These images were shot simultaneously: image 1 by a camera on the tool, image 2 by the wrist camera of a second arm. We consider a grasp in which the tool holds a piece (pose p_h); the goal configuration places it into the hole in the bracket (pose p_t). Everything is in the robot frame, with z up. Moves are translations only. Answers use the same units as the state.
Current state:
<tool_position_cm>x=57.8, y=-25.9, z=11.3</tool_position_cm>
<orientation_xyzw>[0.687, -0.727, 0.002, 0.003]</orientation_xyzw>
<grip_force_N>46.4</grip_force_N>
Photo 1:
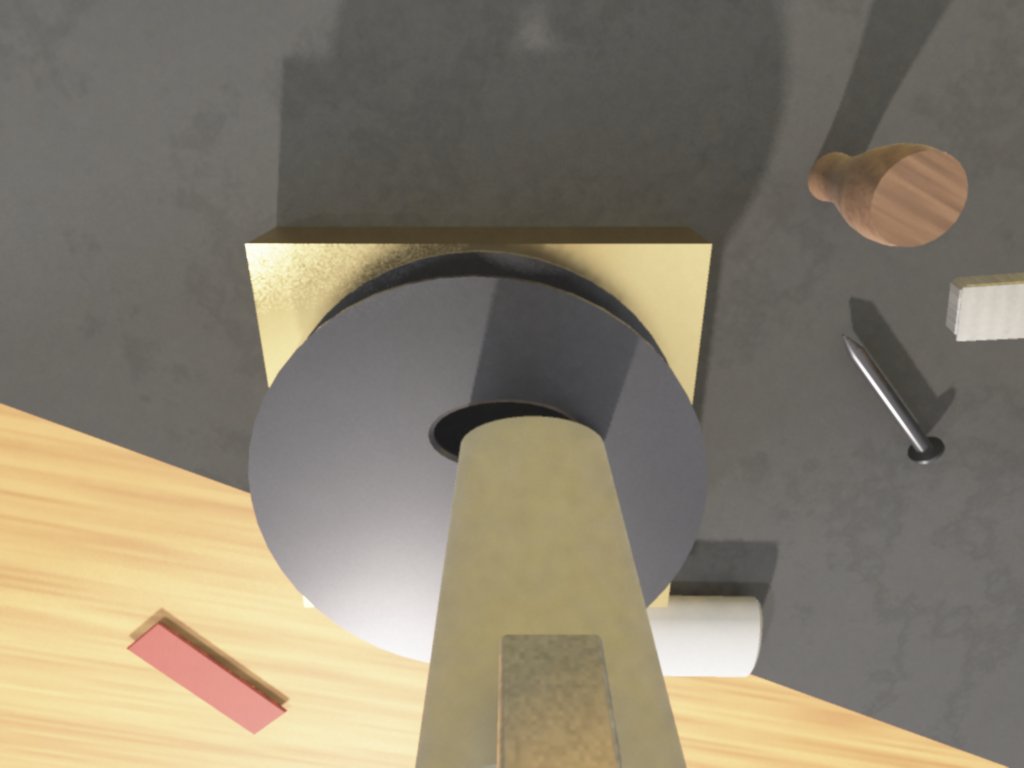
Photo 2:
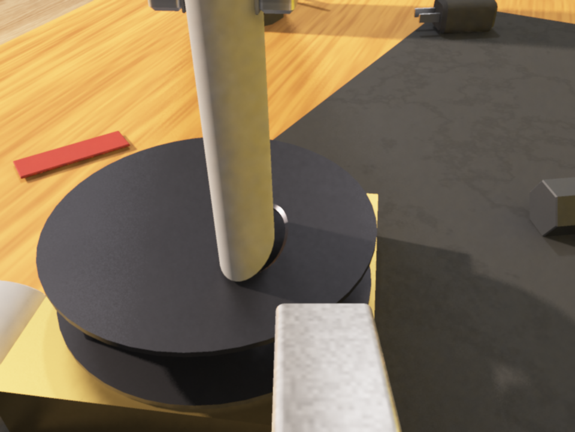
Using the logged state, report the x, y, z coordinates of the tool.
x=57.8, y=-25.9, z=11.3
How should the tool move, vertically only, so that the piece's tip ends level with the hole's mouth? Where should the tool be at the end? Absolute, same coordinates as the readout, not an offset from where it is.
x=57.8, y=-25.9, z=11.3
